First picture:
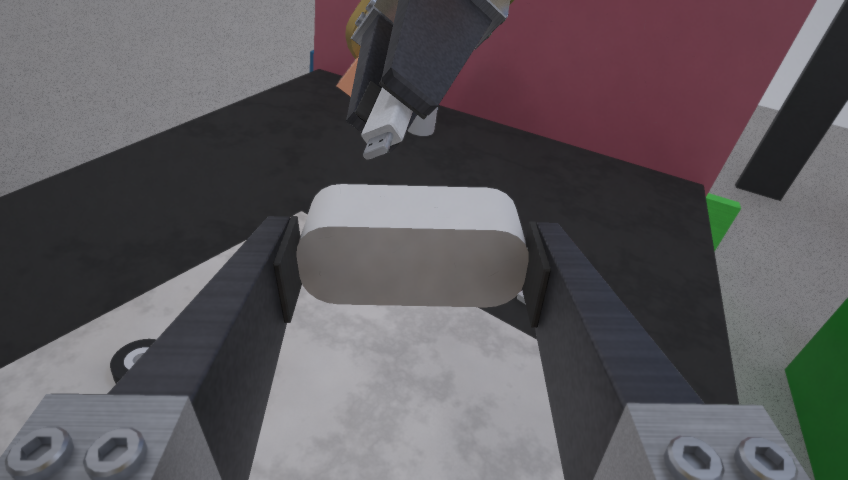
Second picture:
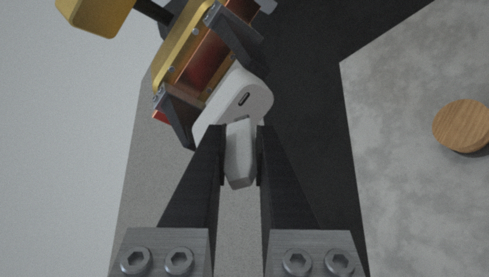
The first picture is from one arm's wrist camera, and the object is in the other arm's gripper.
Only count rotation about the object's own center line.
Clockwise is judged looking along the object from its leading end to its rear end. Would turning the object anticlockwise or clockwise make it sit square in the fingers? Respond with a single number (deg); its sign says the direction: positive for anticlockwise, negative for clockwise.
+22
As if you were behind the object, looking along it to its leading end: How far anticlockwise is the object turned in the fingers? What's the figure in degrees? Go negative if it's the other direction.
+22
